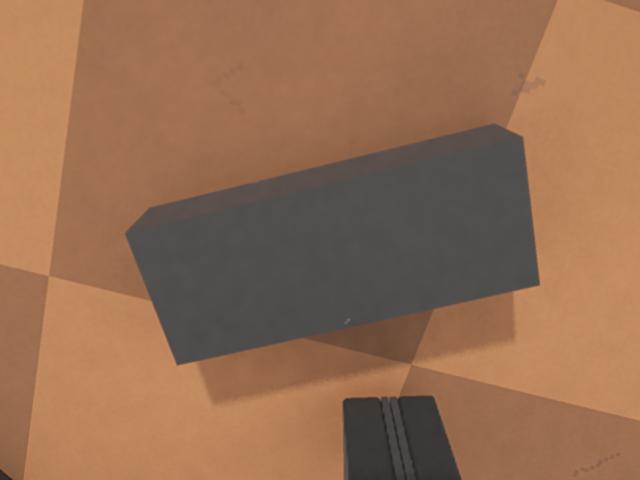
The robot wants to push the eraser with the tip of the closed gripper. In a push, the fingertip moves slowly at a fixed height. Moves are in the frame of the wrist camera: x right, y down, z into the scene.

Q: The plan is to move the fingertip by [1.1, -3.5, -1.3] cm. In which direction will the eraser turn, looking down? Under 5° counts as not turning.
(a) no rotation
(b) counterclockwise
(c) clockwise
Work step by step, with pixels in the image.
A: The push goes from [387, 445] to [475, 230].
In the image, it goes mostly up.
The center of mass is at [335, 244].
The push's line passes right of the center of mass.
Pushing up, right of the center of mass, turns it counterclockwise.
Answer: b

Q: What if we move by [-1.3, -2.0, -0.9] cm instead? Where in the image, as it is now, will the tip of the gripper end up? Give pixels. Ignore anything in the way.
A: [306, 332]
